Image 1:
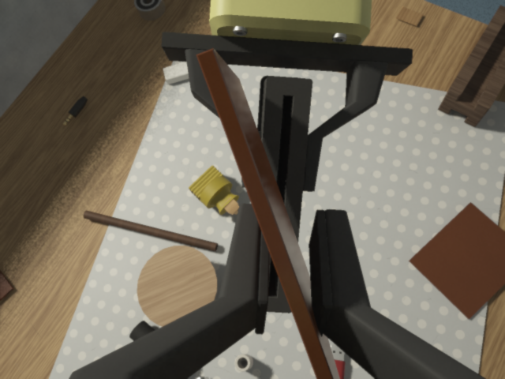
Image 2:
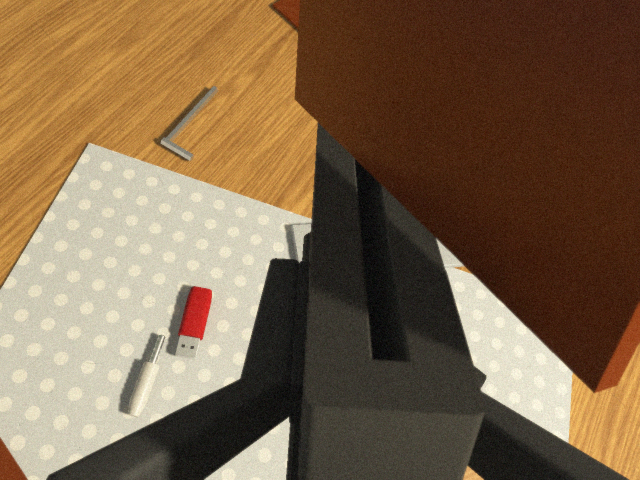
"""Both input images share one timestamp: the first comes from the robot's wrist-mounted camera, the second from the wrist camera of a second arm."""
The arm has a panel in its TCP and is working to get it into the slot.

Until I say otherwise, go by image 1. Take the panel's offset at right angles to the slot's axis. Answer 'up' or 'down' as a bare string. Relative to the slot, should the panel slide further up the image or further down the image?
down

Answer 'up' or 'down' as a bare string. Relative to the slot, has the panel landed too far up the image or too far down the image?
up

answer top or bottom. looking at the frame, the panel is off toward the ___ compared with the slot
top

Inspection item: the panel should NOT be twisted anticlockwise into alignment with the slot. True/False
True

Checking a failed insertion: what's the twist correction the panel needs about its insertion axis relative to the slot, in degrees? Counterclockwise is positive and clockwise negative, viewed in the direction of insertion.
-24°

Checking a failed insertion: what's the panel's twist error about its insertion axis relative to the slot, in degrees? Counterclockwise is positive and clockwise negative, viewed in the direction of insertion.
24°

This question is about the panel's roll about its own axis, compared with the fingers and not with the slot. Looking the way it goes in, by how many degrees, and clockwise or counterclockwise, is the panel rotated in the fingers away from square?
It's rotated 24° counterclockwise away from square.

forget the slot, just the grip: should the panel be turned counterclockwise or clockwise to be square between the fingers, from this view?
clockwise

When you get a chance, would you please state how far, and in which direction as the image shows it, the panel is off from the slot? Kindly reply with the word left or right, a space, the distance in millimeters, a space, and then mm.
left 2.8 mm
